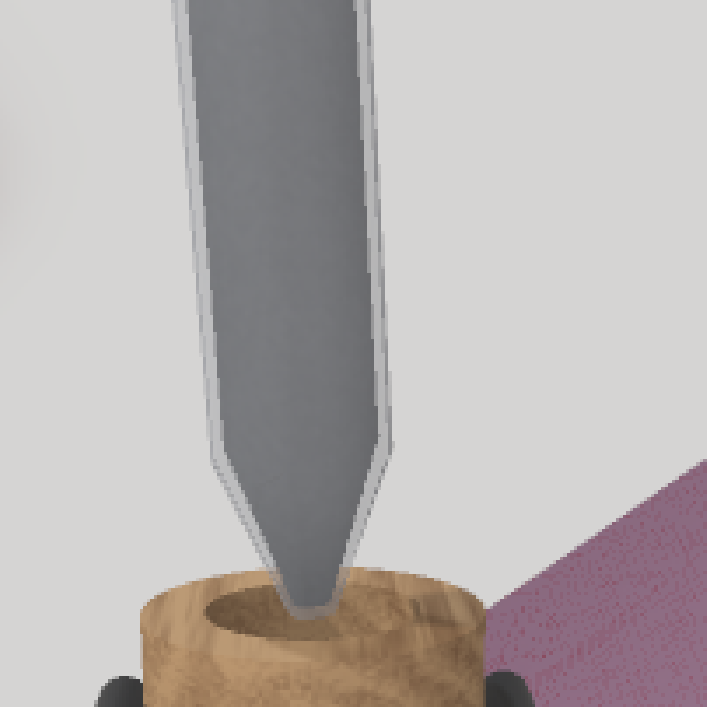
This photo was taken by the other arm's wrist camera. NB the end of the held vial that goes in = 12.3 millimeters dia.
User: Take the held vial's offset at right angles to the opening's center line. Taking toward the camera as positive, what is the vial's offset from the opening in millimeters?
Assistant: 1.9 mm
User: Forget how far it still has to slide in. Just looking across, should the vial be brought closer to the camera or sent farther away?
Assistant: farther away
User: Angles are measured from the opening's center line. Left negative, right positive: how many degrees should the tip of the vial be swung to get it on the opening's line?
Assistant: -2.9°
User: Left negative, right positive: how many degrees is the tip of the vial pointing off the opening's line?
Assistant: 2.9°
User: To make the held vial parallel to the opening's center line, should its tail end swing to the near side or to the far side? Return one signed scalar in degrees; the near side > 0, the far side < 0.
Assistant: 1.1
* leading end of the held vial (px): (312,613)
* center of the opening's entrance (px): (312,608)
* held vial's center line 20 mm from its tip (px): (292,320)
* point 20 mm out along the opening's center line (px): (308,320)
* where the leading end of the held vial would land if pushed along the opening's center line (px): (312,616)
